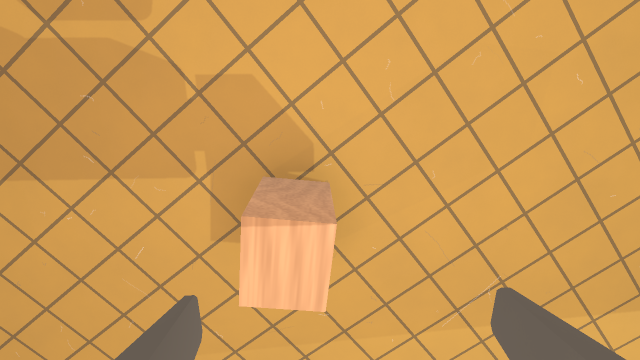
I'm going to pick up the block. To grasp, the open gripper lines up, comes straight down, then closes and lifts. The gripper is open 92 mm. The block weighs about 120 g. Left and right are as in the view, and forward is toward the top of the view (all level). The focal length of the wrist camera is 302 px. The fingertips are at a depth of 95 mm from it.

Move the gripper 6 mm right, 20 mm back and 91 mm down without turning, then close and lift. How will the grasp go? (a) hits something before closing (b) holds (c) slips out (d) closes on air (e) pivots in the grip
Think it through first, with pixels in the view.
Open fingertips: [266, 235] and [414, 232]
Their height above the table: 45 mm
Way in: a finger hits the block at [260, 269].
Answer: a
